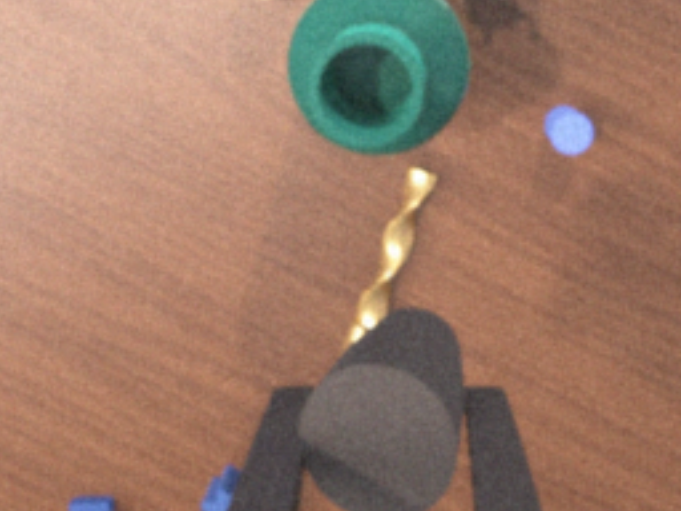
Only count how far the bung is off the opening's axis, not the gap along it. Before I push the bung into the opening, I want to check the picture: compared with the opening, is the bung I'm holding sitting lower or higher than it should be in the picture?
lower

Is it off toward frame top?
No

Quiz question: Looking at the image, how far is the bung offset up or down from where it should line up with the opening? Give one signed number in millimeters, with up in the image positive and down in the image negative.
-42.8 mm

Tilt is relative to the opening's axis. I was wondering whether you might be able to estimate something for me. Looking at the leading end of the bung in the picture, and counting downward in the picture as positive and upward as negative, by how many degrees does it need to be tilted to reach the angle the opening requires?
-3°

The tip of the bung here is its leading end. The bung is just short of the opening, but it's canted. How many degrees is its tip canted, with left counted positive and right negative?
-10°

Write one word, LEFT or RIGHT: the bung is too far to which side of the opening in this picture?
RIGHT

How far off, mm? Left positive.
-12.5 mm
